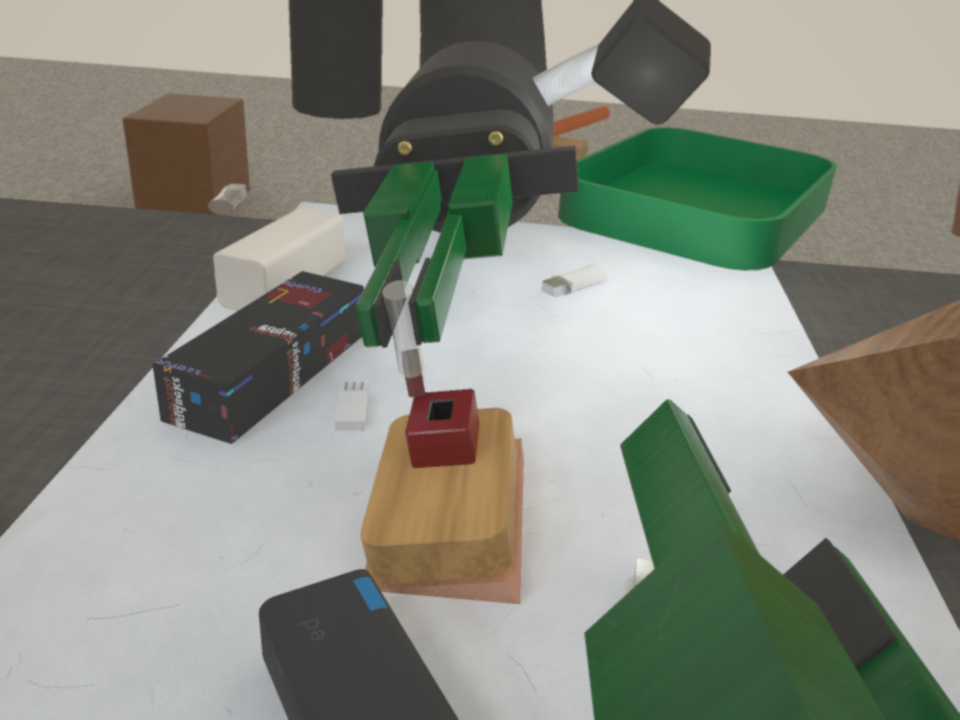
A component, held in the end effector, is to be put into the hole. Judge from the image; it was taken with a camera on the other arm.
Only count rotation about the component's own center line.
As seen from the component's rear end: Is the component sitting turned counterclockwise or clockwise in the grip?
counterclockwise
